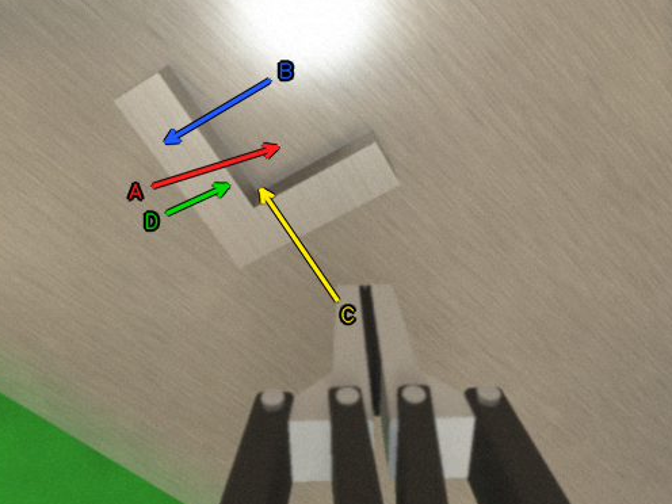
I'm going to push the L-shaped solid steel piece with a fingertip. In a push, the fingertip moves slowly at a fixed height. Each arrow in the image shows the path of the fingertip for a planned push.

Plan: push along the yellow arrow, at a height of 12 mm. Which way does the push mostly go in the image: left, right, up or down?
up

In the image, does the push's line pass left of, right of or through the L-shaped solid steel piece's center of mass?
Through it

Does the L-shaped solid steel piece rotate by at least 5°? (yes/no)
no
